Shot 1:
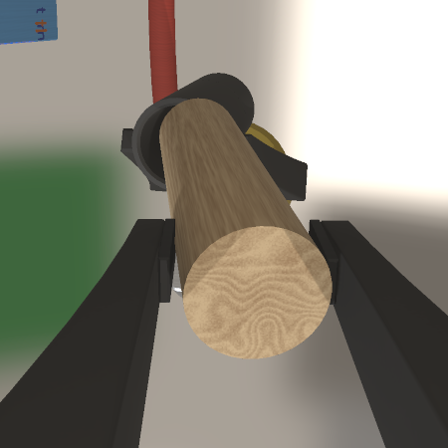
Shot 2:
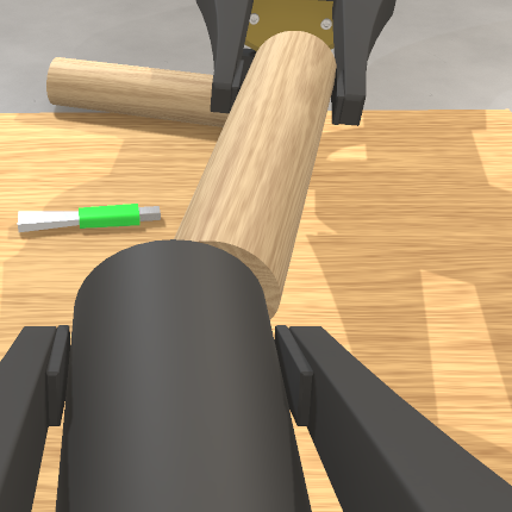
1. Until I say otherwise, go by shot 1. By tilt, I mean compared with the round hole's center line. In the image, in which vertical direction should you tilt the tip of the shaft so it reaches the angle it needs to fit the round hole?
Down

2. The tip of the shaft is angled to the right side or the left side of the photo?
It is angled to the left side.

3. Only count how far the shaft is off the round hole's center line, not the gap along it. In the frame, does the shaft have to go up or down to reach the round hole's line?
It has to go down in the frame.

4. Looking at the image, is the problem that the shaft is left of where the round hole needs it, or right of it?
It's right of it.

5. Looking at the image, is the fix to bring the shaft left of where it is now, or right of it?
The fix is to bring it left.
